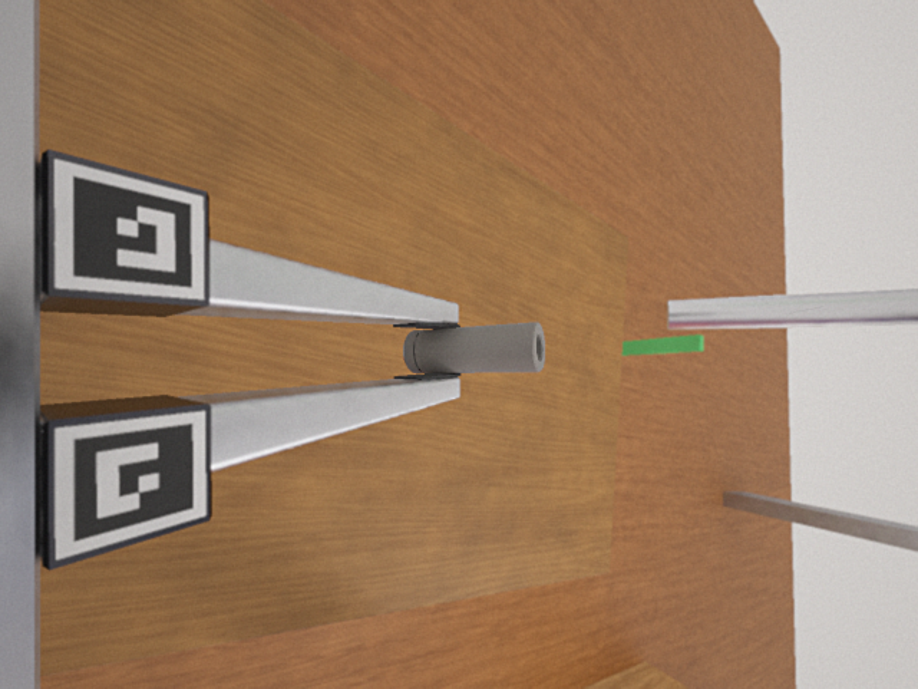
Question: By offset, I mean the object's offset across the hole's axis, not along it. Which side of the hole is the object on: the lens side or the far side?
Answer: the lens side
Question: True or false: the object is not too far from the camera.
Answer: True
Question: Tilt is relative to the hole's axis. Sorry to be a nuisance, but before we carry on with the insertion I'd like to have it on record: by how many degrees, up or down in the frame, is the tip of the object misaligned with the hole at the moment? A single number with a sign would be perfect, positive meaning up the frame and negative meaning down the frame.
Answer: +2°
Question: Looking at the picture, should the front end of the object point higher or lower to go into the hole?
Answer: lower
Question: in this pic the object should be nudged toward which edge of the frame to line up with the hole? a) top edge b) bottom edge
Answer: b
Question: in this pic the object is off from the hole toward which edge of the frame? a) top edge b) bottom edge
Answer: a
